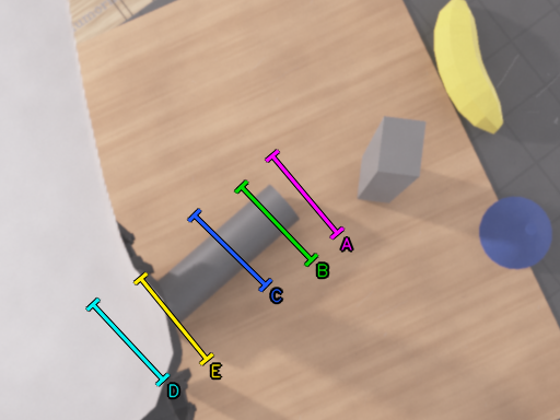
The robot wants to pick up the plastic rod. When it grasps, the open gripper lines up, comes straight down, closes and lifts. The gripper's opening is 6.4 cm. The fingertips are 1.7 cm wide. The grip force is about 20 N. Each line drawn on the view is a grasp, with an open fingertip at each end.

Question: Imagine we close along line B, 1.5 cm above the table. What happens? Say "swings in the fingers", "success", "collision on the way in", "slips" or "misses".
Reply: success
